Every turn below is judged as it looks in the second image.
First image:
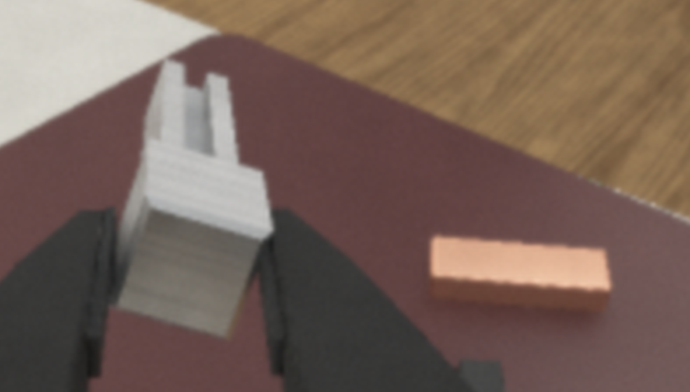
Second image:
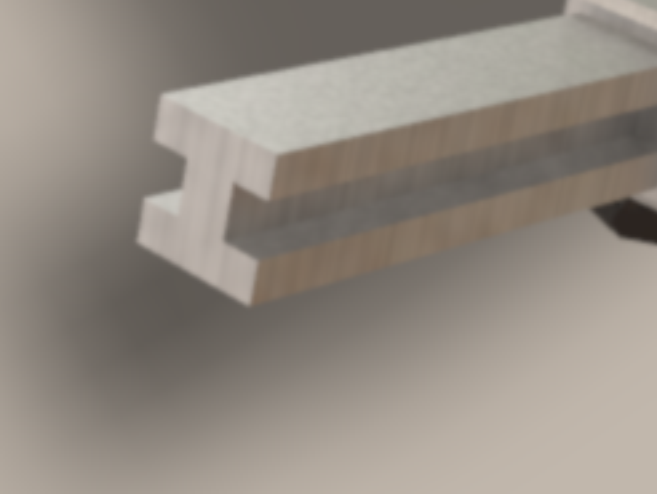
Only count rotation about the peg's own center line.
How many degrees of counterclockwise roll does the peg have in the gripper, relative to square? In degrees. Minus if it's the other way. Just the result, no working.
18

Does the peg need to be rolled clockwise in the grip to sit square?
yes
